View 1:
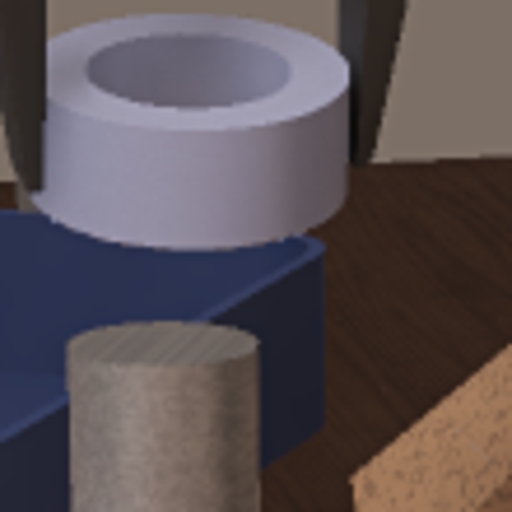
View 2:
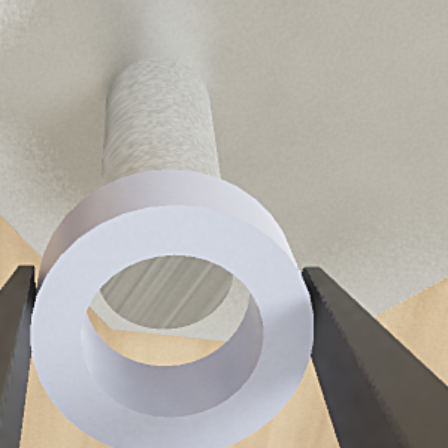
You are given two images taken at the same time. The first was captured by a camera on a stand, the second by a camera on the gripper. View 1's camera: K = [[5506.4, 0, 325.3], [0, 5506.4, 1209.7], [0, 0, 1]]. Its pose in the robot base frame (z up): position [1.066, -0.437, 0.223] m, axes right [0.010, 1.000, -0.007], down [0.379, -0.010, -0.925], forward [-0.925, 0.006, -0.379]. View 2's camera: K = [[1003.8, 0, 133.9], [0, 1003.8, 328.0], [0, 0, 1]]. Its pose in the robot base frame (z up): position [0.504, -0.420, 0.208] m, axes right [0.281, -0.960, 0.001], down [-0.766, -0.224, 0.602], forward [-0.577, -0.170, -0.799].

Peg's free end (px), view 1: [162, 343]
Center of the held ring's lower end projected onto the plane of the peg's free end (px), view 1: [190, 363]
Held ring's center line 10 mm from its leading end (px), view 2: [170, 324]
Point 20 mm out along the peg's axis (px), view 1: [159, 178]
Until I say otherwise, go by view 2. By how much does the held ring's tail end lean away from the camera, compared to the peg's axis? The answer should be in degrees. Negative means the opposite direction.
-10
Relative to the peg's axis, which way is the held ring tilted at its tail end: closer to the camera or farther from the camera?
Closer
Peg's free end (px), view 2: [165, 274]
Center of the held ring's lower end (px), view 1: [187, 189]
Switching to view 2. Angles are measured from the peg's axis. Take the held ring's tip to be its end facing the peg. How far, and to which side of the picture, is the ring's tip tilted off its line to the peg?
2° to the left
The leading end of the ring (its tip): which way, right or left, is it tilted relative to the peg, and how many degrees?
Left, 2°
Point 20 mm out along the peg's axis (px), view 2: [168, 348]
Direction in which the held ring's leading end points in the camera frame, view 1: [-0.02, 0.84, 0.53]
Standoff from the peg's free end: 21 mm
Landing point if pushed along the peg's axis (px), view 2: [163, 219]
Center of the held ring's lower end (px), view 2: [166, 293]
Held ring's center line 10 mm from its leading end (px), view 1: [188, 107]
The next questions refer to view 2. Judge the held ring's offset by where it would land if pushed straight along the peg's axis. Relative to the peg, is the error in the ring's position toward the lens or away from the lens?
Toward the lens
